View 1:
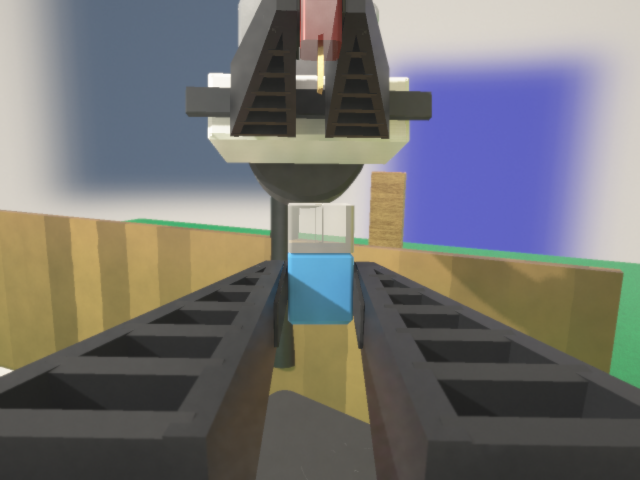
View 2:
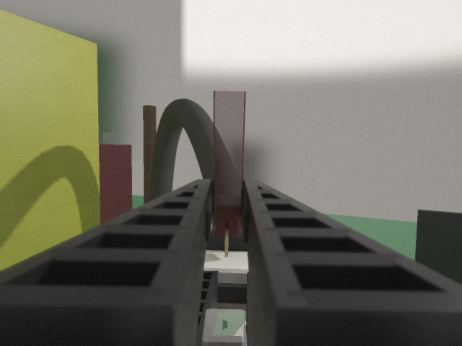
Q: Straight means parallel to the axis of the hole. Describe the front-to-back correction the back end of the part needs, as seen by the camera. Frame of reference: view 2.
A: Leaning away from the camera
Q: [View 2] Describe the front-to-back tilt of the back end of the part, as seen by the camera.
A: Leaning toward the camera
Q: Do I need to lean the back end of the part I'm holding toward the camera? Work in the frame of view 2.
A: No.
